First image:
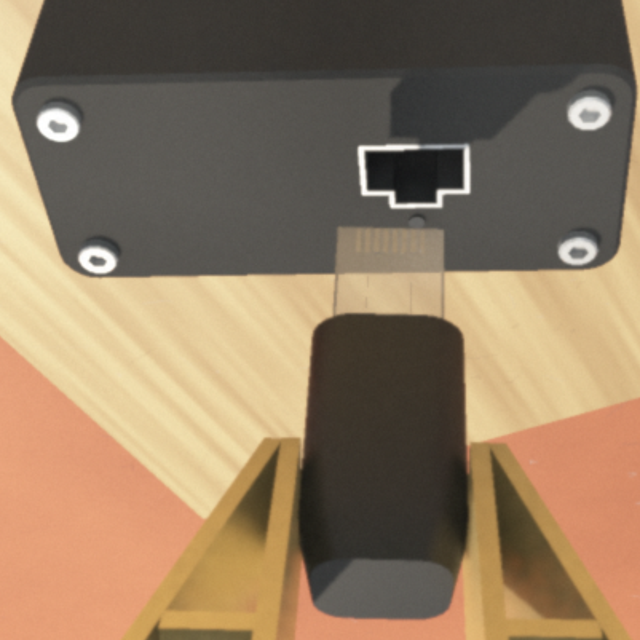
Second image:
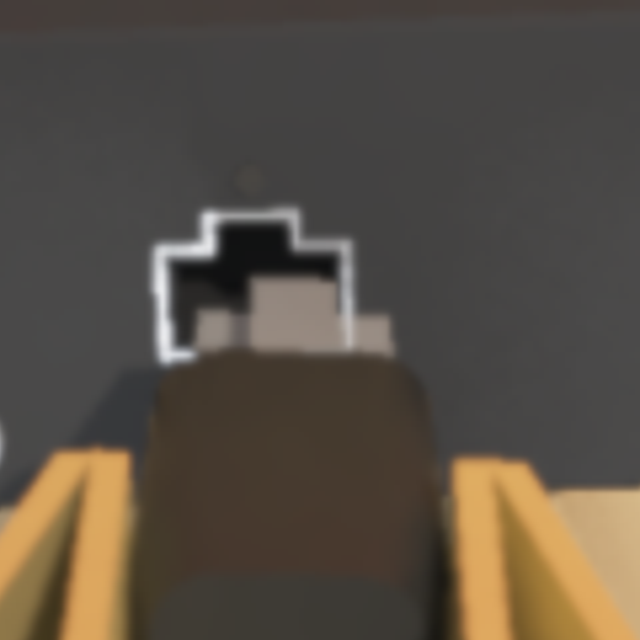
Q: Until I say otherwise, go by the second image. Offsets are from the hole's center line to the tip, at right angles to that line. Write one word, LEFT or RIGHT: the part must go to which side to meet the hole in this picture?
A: LEFT
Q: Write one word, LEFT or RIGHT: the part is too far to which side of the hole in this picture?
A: RIGHT
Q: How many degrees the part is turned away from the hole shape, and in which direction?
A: 3.5° clockwise
